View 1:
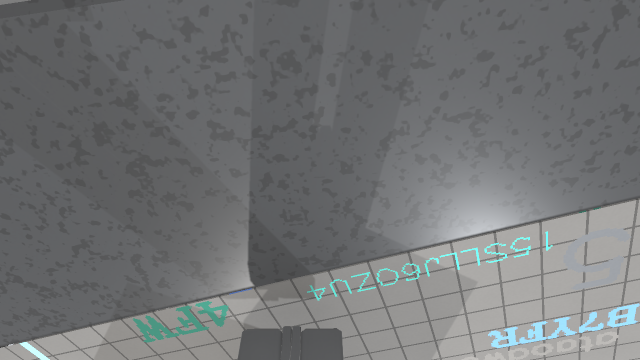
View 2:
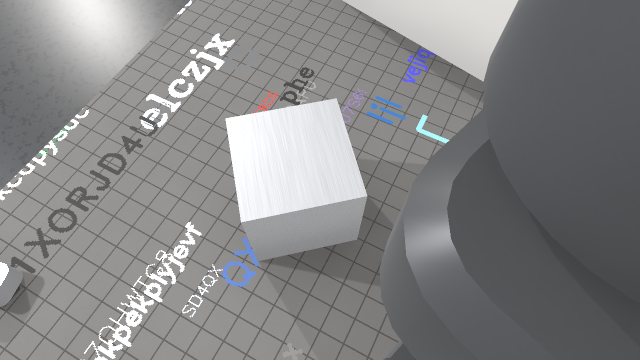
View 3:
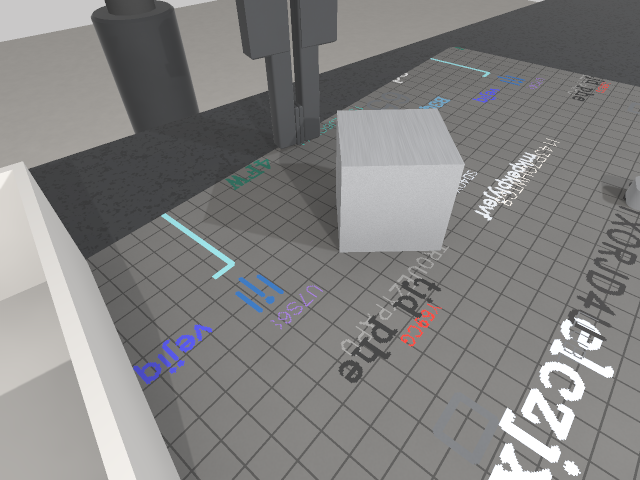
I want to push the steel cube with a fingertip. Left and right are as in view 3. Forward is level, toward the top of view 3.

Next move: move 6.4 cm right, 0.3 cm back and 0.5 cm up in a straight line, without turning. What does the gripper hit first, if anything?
Nothing
